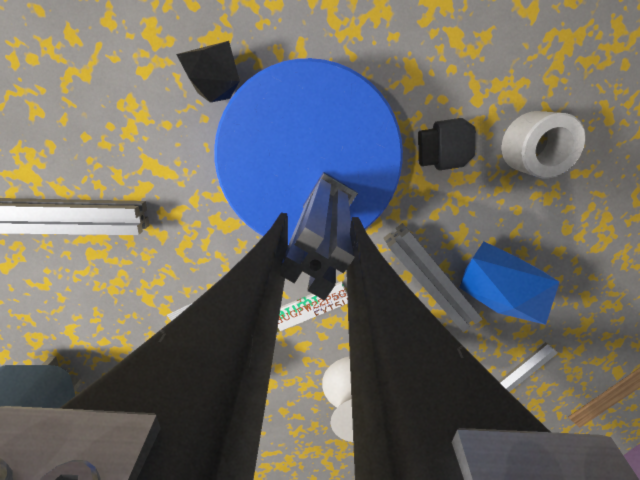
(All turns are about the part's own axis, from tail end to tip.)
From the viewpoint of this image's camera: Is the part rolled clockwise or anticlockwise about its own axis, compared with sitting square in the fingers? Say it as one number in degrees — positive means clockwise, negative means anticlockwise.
28.0
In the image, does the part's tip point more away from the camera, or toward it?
Away
